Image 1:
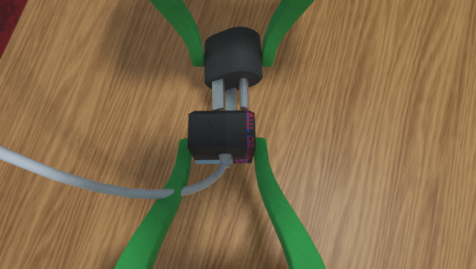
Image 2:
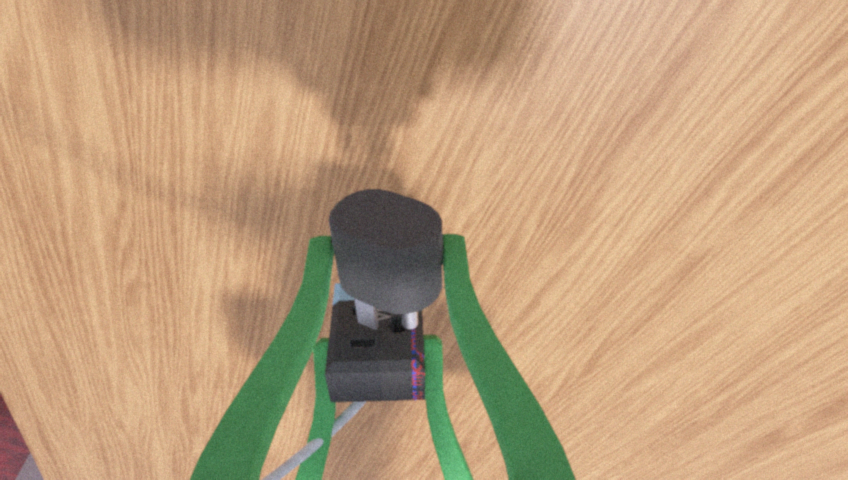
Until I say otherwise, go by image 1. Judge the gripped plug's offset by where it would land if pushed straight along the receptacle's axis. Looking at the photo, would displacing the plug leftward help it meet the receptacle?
Yes
